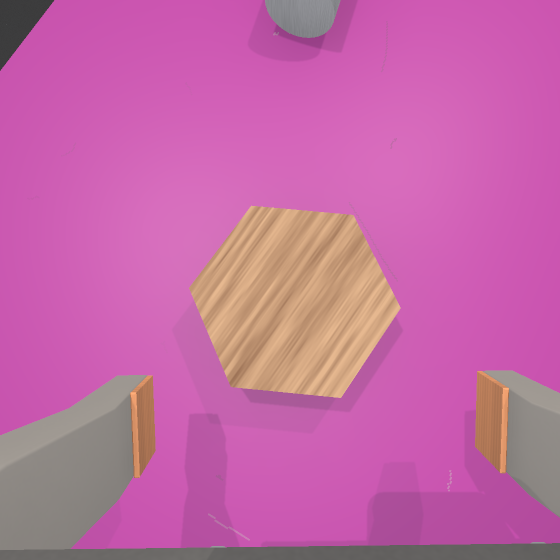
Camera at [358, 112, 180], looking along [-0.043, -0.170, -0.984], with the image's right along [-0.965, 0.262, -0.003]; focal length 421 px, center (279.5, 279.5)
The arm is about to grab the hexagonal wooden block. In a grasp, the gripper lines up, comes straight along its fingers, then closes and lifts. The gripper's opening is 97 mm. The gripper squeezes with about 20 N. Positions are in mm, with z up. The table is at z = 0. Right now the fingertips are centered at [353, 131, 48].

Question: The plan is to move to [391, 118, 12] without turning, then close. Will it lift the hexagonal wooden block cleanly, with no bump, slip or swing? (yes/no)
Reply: no
